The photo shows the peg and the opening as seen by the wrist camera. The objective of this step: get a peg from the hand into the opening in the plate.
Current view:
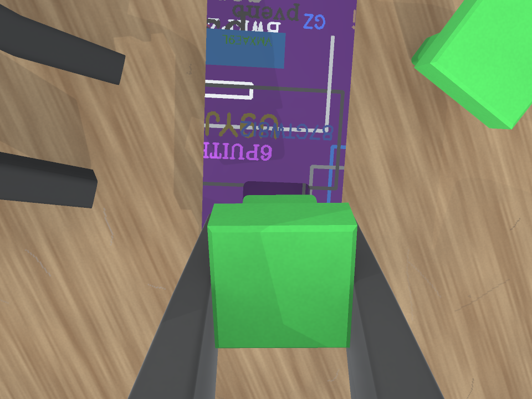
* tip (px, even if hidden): (279, 210)
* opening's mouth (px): (276, 199)
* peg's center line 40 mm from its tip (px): (282, 282)
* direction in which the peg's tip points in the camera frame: [0.01, -0.36, 0.93]
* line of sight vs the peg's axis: 22.8 degrees
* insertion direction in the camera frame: [-0.05, -0.17, 0.98]
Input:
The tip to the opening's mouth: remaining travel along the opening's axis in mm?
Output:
Hard to tell from nearly end-on: about 0 to 17 mm. A look from the side would help.
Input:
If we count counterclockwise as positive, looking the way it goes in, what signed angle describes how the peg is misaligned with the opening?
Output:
3.7°
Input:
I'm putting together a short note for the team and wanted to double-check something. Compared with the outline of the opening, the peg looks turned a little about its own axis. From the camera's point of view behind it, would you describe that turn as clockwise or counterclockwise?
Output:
Counterclockwise
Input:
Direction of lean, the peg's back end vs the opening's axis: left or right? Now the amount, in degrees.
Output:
left, 3.6 degrees
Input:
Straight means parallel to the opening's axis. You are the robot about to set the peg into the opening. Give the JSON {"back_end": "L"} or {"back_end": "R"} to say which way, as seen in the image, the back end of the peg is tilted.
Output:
{"back_end": "L"}
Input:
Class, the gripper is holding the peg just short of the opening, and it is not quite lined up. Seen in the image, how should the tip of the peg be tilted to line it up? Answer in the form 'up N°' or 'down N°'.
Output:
down 11.2°
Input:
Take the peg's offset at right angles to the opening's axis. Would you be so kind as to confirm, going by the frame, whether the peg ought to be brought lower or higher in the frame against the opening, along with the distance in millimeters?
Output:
Higher, 1 mm
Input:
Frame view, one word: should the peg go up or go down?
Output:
up
